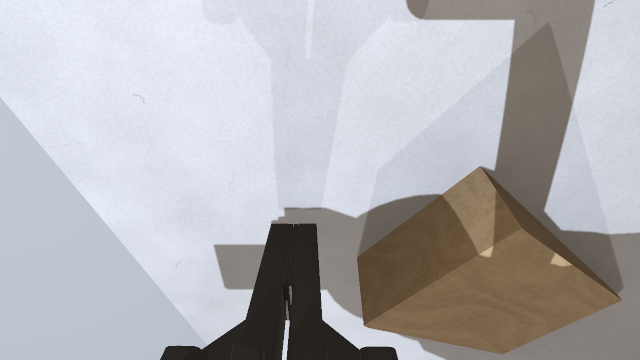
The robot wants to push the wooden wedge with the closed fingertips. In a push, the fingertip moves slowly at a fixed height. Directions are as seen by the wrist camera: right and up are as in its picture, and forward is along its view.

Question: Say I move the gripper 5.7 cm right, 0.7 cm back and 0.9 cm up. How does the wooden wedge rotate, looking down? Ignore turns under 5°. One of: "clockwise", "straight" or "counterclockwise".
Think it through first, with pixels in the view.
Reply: The push goes from (295, 241) to (477, 215).
In the view, it goes mostly right.
The center of mass is at (481, 282).
The push's line passes above the center of mass.
Pushing right, above the center of mass, turns it clockwise.
Answer: clockwise
